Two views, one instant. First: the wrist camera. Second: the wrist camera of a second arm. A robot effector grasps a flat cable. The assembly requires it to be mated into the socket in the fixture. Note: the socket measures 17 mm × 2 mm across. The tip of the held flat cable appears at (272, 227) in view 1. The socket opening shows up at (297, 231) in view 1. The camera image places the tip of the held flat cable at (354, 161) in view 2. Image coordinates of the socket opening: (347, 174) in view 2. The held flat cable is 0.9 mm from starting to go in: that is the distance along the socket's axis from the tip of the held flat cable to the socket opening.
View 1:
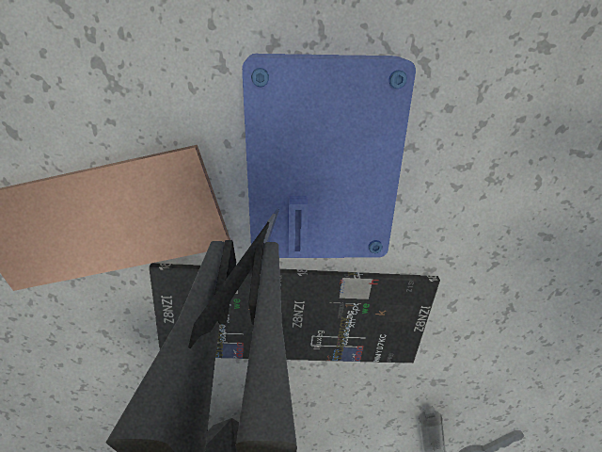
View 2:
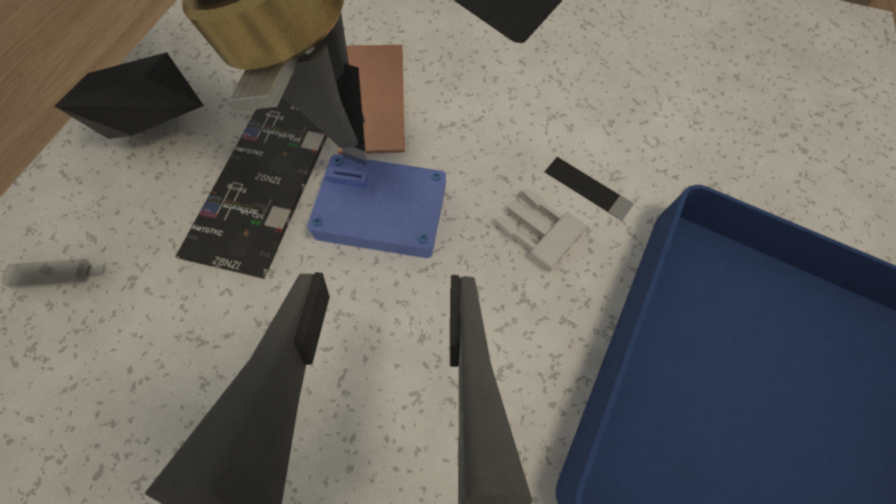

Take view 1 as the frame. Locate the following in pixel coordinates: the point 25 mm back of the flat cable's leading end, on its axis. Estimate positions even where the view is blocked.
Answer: (245, 266)

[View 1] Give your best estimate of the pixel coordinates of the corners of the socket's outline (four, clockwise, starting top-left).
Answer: (295, 210), (301, 210), (300, 251), (294, 251)

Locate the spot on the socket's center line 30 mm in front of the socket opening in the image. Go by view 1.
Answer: (301, 283)

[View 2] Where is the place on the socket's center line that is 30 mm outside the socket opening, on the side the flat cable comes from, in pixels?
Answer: (336, 140)

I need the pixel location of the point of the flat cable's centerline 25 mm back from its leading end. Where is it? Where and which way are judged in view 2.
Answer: (350, 123)

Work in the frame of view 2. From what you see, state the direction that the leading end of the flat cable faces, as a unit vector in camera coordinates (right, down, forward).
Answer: [-0.08, 0.65, 0.76]

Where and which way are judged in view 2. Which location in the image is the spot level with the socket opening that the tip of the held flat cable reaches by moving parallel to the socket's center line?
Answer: (355, 162)

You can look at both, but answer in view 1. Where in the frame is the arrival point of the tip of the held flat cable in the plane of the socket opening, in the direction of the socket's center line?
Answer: (272, 226)

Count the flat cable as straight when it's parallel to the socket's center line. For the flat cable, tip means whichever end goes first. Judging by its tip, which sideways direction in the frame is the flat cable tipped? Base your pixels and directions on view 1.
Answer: Right

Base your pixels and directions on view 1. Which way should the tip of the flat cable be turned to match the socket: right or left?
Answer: Left

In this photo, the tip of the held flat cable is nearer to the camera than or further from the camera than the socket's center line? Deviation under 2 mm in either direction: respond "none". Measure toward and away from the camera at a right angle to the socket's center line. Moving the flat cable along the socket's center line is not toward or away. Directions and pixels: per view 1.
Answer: nearer

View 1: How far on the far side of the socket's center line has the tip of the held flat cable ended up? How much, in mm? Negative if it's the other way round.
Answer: -2

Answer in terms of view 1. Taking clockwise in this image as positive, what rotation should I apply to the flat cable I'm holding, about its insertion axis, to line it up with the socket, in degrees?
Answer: -17°

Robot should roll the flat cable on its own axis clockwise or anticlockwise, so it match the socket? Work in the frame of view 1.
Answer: anticlockwise

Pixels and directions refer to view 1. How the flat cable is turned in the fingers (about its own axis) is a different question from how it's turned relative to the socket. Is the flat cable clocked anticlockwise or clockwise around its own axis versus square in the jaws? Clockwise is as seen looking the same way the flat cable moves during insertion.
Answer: clockwise

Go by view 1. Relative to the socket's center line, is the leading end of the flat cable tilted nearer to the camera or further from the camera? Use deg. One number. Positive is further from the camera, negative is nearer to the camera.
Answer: 1

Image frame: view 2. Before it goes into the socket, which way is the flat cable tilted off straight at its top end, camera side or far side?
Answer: Far side

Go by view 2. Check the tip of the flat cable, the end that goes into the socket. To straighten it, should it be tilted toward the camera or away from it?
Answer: Away from it
